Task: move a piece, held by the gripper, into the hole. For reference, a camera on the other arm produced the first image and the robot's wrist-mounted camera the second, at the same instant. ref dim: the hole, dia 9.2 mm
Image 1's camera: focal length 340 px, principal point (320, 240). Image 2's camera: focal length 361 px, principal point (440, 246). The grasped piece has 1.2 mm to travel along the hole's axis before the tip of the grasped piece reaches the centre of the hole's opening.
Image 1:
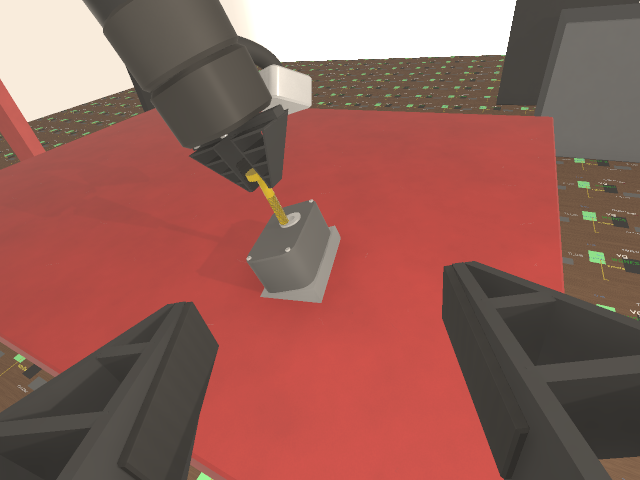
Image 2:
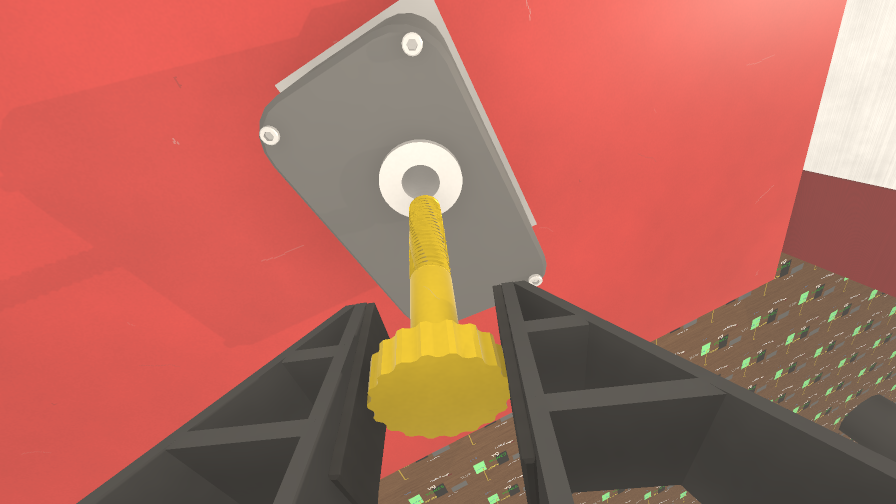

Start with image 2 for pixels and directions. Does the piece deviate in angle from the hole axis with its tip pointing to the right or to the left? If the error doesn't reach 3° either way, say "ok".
ok

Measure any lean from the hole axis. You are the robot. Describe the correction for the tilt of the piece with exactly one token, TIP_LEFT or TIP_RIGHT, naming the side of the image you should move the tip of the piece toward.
TIP_RIGHT
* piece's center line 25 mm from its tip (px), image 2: (430, 272)

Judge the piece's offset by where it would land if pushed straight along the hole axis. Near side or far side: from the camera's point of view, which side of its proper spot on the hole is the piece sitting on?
Far side

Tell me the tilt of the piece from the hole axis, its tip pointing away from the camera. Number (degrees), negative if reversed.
1
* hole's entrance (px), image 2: (420, 182)

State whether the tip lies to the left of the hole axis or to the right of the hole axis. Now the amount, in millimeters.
1.0 mm right
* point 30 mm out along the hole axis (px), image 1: (273, 190)
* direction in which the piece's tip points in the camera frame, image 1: [0.37, 0.77, 0.51]
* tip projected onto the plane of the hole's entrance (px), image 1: (285, 223)
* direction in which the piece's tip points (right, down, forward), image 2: [-0.08, -0.58, 0.81]
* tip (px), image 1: (284, 222)
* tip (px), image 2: (424, 208)
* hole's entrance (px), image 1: (289, 219)
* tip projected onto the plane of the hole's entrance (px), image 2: (424, 206)
